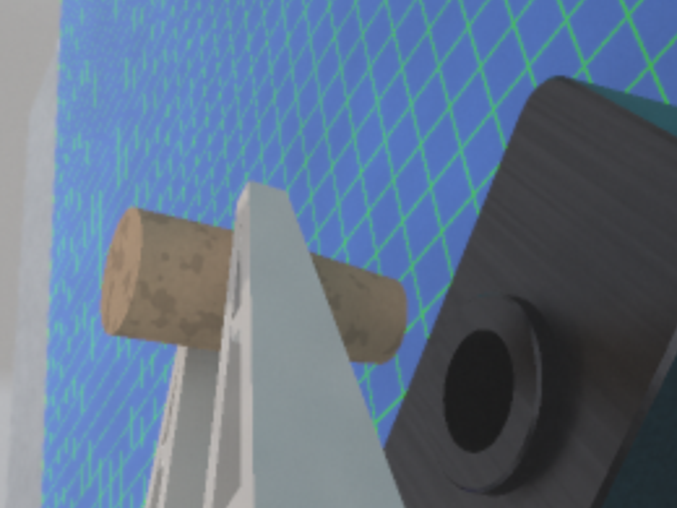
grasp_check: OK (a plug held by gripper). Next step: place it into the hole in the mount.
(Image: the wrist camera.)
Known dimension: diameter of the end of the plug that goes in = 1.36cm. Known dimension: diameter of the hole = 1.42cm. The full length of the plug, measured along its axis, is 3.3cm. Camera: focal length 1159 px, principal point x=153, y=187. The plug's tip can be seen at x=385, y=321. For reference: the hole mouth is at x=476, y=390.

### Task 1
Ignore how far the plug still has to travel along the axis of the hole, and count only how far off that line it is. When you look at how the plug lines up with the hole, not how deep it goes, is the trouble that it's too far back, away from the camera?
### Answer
Yes
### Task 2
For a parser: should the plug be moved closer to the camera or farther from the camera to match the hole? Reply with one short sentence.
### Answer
It should be moved closer to the camera.
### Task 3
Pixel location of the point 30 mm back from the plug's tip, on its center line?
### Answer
x=146, y=275
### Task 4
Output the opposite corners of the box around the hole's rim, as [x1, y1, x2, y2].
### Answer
[443, 329, 514, 452]
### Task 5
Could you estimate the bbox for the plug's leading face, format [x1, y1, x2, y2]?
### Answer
[364, 279, 407, 364]
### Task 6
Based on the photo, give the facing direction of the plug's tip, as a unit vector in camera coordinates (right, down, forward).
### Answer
[0.94, 0.20, 0.27]
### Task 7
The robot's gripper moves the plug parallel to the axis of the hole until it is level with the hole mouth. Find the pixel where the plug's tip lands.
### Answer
x=457, y=334
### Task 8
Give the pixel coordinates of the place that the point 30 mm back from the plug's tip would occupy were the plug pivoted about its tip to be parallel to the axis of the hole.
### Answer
x=146, y=275
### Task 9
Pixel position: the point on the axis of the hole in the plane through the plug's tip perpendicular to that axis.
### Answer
x=402, y=377
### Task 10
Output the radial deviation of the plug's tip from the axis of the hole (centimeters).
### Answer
0.84 cm
